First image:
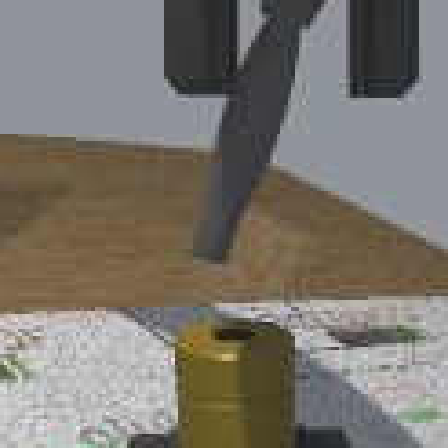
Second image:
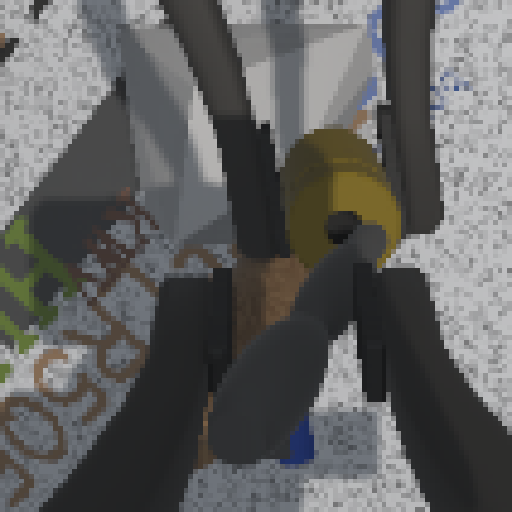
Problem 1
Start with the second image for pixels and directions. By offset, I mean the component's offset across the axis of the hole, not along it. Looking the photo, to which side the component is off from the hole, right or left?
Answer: Right
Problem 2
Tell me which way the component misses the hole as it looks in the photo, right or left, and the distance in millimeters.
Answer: Right, 2.8 millimeters
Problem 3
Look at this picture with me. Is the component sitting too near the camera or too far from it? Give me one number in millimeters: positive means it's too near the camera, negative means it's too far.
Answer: +1.6 mm
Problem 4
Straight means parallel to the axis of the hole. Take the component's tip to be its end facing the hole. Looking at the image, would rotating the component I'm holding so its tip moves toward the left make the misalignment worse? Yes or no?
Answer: No
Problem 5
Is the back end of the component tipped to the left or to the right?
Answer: left
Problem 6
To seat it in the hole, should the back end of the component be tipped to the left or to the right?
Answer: right
